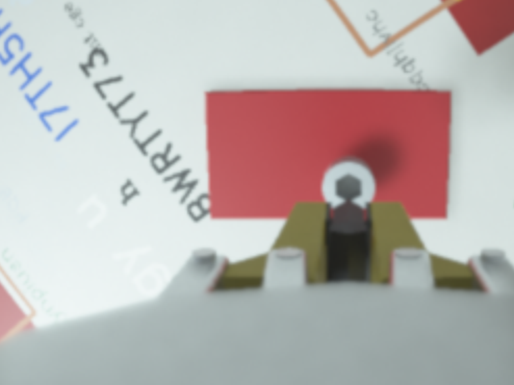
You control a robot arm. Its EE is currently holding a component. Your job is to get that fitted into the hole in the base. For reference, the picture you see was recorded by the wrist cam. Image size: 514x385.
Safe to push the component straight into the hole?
Yes. It's lined up and straight, so guide it straight in.
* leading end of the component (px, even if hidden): (348, 215)
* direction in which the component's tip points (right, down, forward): [-0.01, -0.29, 0.96]
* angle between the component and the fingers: 0.2°
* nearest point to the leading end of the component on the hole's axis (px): (348, 215)
